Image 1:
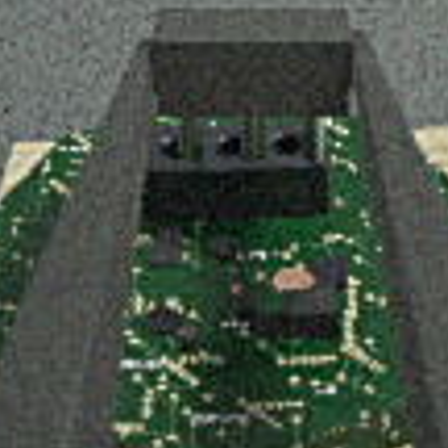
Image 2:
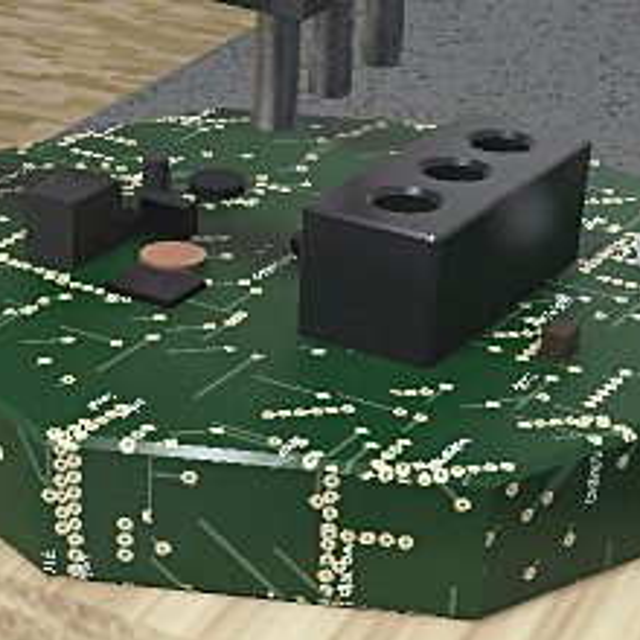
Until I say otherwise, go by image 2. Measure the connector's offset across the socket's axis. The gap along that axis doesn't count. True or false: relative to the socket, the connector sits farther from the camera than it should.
True
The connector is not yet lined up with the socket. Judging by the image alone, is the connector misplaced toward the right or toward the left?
Toward the left
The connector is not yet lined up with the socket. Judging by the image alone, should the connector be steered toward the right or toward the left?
Toward the right
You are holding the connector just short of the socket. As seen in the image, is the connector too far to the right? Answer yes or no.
No
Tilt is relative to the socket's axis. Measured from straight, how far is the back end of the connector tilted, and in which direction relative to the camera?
3°, toward the camera
